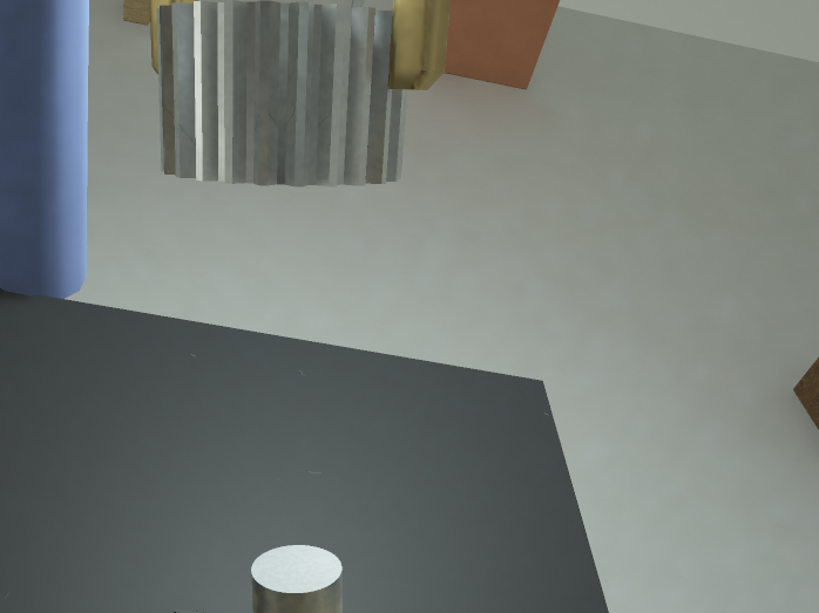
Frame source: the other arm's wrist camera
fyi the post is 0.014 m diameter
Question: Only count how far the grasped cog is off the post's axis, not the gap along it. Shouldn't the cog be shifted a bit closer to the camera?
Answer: Yes

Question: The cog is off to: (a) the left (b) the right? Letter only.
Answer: a

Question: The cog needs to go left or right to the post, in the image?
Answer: Right

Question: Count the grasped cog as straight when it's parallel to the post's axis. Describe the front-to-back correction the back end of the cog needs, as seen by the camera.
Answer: Leaning away from the camera

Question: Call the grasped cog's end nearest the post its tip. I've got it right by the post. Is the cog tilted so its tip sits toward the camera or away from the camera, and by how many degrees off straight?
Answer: Tip away from the camera, 2°

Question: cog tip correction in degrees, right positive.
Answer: 3

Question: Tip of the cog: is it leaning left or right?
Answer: Left.

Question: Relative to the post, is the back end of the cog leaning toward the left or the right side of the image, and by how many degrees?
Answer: Toward the right side, 3 degrees
